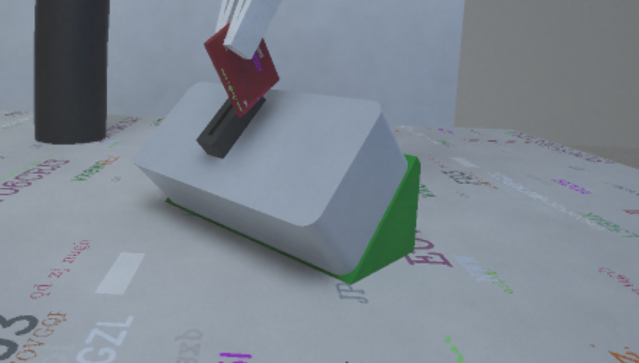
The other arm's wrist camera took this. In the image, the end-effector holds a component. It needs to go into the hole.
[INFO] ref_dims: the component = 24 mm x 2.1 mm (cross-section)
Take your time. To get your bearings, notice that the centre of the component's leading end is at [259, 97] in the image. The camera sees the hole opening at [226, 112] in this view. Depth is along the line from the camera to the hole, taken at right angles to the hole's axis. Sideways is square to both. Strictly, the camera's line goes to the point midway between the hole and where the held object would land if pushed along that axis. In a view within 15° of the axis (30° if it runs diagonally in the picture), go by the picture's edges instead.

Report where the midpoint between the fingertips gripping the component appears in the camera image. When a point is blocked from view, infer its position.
[231, 51]

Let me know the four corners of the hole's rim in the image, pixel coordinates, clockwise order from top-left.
[240, 90], [244, 91], [211, 135], [207, 134]

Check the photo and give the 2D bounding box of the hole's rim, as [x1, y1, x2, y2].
[207, 90, 244, 135]

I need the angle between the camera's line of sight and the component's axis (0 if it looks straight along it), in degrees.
60 degrees

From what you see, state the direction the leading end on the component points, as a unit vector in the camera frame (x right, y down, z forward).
[0.38, 0.78, 0.50]

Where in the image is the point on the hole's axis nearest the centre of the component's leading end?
[221, 105]

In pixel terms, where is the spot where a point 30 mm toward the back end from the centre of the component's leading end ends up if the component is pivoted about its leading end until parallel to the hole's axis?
[219, 38]

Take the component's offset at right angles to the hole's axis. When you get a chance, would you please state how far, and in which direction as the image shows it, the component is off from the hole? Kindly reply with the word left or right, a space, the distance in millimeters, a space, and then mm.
right 14 mm

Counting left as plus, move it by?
14 mm

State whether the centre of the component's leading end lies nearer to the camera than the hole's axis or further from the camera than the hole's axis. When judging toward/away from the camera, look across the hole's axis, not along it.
Nearer

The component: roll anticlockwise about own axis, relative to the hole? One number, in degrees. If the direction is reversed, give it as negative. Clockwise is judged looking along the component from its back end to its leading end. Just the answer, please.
-1

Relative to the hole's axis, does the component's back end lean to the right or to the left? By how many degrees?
Right, 9 degrees

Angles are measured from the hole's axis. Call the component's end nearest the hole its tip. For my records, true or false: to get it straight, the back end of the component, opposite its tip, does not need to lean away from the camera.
True
